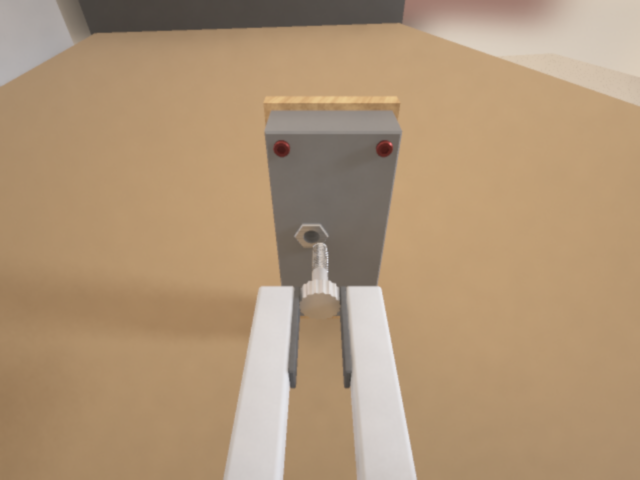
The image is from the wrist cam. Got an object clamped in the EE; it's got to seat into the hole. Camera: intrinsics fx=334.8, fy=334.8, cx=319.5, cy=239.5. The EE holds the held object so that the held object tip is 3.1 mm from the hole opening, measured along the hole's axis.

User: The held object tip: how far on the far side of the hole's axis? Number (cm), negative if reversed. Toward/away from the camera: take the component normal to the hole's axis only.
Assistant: 0.3

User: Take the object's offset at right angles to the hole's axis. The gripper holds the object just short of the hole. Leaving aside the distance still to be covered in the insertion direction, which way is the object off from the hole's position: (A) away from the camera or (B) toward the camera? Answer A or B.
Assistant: A

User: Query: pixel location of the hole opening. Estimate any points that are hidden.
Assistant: [311, 237]

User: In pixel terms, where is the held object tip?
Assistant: [319, 248]

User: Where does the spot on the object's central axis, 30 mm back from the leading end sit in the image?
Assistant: [319, 306]

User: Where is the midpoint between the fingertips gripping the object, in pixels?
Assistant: [319, 294]

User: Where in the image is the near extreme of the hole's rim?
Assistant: [311, 230]

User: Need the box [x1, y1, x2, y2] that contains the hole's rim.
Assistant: [303, 230, 319, 243]

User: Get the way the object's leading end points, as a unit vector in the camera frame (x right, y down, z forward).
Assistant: [0.00, -0.64, 0.77]

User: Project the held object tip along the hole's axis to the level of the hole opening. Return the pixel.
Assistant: [319, 243]

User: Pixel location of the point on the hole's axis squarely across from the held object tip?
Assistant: [311, 241]

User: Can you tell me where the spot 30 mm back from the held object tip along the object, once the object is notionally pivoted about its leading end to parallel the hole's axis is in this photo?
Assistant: [319, 306]
